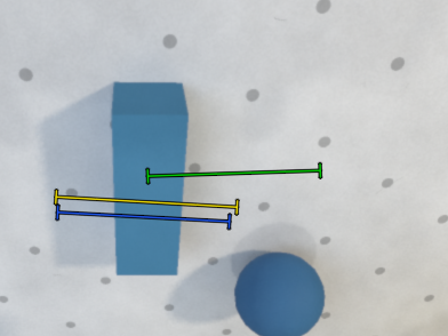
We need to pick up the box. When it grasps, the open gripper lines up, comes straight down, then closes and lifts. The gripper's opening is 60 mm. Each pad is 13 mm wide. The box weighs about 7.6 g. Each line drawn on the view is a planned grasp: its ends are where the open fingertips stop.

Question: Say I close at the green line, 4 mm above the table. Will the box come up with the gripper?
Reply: No
